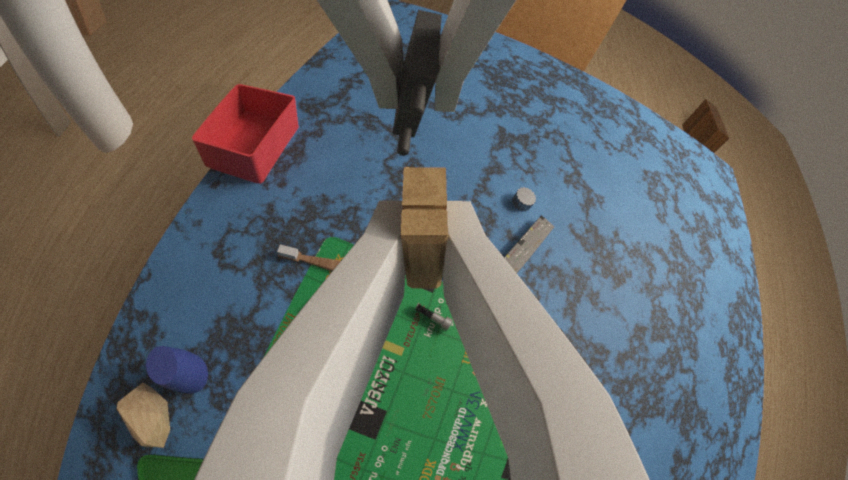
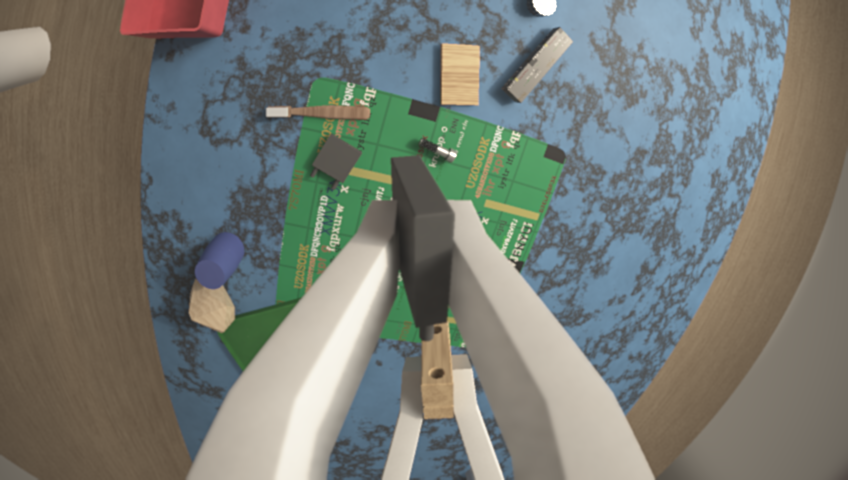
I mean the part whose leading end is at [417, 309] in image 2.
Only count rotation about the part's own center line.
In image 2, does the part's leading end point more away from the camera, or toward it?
Away
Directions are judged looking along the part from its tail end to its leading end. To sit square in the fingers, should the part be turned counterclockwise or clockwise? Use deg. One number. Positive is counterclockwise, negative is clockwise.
-13
